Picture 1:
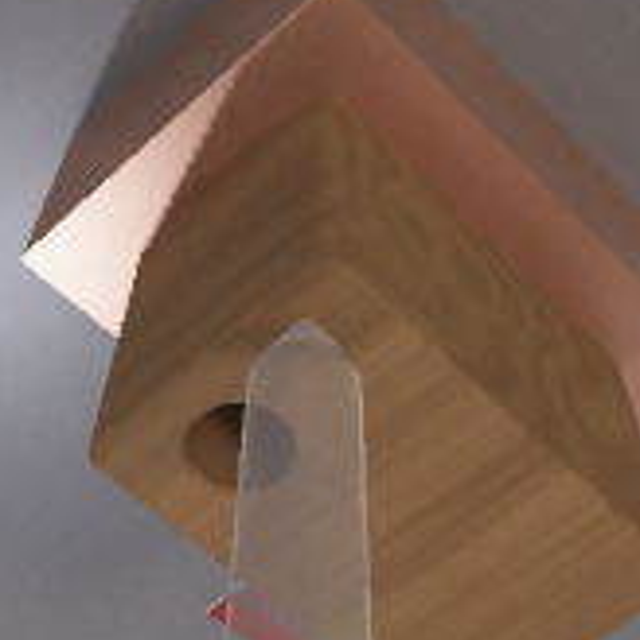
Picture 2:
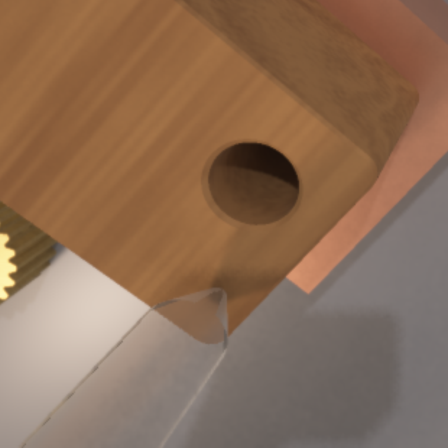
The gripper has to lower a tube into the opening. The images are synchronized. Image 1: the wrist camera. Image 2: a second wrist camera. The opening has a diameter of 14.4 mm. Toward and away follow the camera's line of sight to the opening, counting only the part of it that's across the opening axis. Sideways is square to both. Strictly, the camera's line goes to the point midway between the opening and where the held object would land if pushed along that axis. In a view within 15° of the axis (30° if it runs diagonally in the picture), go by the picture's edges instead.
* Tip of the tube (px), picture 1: x=305, y=329
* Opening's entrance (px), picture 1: x=240, y=451
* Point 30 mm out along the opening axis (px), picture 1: x=222, y=625
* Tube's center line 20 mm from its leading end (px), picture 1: x=303, y=429
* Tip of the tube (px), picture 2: x=217, y=296
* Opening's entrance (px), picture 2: x=252, y=186
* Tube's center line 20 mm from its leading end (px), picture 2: x=154, y=373
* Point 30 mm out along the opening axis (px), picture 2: x=157, y=281
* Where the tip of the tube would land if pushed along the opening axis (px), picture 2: x=217, y=295
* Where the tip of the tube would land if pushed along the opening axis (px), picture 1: x=305, y=328
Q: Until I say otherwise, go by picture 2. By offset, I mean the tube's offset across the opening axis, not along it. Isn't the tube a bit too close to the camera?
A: No
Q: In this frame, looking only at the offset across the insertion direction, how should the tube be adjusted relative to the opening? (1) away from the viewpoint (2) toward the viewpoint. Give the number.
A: 2
